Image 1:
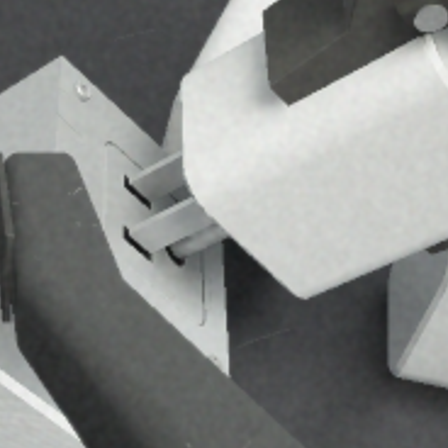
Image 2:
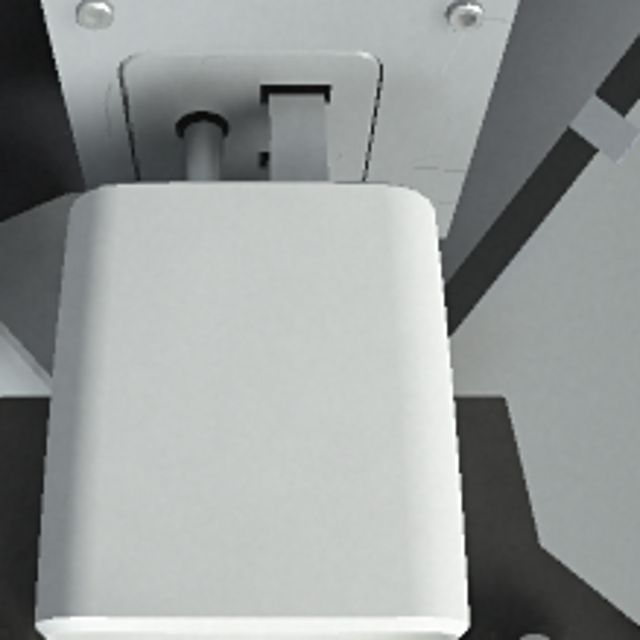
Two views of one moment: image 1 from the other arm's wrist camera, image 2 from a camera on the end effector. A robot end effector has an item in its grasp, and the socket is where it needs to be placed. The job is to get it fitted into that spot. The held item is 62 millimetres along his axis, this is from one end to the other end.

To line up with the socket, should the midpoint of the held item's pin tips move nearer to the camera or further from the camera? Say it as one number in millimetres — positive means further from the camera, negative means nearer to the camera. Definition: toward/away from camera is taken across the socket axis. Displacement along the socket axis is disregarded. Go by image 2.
-0.3
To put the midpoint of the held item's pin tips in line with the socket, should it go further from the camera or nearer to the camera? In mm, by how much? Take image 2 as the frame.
nearer, 0.3 mm
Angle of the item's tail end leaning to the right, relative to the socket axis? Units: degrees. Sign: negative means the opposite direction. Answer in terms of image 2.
0
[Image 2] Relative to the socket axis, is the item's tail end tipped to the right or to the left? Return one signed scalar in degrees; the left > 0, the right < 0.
0
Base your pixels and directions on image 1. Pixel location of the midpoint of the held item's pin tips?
(155, 231)
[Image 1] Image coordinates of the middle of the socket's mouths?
(155, 233)
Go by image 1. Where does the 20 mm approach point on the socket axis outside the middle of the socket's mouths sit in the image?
(248, 186)
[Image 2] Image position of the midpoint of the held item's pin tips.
(252, 130)
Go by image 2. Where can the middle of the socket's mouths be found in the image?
(250, 128)
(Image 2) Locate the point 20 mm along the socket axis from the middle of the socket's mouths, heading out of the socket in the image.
(251, 267)
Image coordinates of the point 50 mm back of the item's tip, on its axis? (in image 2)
(252, 534)
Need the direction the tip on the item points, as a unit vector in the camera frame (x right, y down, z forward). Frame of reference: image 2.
[0.00, -0.93, 0.36]
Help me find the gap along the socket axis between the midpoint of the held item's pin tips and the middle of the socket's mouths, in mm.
0.2 mm
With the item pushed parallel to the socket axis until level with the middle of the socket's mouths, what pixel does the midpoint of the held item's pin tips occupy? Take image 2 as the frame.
(252, 129)
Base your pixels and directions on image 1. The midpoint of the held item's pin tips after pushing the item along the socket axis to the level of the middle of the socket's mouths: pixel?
(154, 231)
